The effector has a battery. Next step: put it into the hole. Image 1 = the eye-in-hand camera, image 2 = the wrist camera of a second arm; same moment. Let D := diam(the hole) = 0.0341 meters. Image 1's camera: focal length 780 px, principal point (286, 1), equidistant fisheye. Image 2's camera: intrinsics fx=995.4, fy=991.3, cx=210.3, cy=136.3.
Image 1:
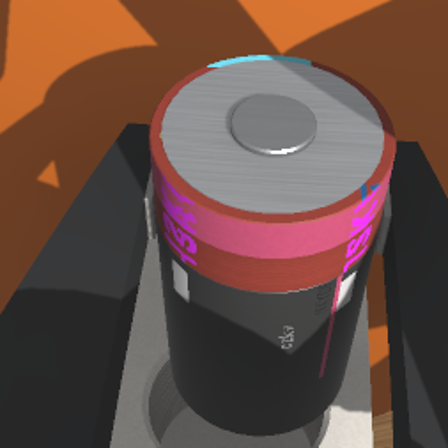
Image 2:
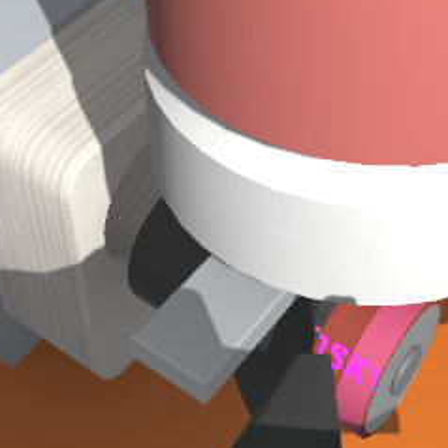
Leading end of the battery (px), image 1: (258, 360)
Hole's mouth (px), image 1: (236, 402)
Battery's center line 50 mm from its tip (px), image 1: (269, 184)
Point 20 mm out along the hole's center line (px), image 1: (237, 351)
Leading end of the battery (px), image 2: (172, 234)
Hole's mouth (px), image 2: (155, 194)
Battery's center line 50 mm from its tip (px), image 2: (357, 342)
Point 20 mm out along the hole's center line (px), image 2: (224, 233)
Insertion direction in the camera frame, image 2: [-0.80, -0.41, 0.44]
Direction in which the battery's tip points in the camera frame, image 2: [-0.80, -0.41, 0.44]
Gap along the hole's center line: 8 mm
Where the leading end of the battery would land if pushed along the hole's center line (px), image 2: (147, 220)
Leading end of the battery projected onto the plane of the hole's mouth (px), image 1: (257, 378)

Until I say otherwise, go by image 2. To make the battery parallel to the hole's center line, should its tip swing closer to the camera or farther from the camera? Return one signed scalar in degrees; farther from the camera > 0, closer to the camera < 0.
0

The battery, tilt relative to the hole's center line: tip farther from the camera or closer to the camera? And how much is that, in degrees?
0 degrees

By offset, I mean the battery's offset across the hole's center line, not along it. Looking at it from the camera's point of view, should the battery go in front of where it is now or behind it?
front

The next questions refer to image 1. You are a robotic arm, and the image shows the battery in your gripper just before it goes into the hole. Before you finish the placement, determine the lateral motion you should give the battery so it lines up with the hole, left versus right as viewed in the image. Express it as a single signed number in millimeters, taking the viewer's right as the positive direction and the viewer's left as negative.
-4 mm

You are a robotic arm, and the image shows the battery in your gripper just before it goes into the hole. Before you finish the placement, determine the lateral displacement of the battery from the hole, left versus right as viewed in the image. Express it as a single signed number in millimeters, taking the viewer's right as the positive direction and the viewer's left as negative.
+4 mm

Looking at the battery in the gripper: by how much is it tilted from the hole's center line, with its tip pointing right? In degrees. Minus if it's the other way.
0
